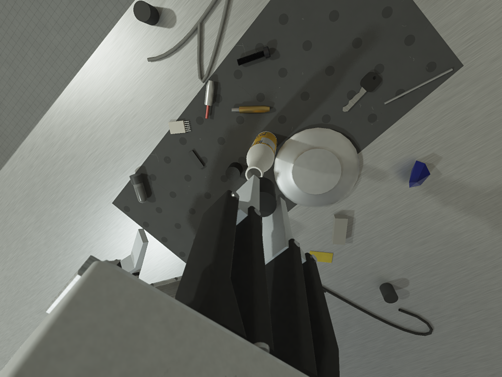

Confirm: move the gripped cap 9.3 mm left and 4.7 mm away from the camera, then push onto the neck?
No. Swing the gripped cap's rear end 7.6 deg left and 4.5 deg towards the camera, pivoting on its leading end. Then make that move, and slide it straight on.

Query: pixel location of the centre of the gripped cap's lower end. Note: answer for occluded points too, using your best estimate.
[261, 189]

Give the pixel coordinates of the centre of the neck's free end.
[253, 175]

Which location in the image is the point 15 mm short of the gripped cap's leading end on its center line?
[261, 199]

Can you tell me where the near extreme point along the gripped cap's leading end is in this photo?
[265, 177]

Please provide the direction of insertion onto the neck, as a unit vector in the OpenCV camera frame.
[0.13, -0.38, 0.92]

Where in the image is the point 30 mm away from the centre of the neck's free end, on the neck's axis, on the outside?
[249, 187]

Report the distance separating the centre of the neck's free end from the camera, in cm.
23.4 cm

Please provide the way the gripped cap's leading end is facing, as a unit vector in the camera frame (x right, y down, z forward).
[0.03, -0.48, 0.88]

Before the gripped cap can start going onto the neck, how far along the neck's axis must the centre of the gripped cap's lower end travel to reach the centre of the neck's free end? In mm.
Can't tell exactly at this size: about 27 to 51 mm. A closer look would settle it.

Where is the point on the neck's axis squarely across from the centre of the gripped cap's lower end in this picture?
[248, 190]

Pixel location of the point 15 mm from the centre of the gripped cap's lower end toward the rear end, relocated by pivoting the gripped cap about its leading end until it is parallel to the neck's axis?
[259, 197]

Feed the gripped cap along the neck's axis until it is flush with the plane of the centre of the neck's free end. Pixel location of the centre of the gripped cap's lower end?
[265, 173]
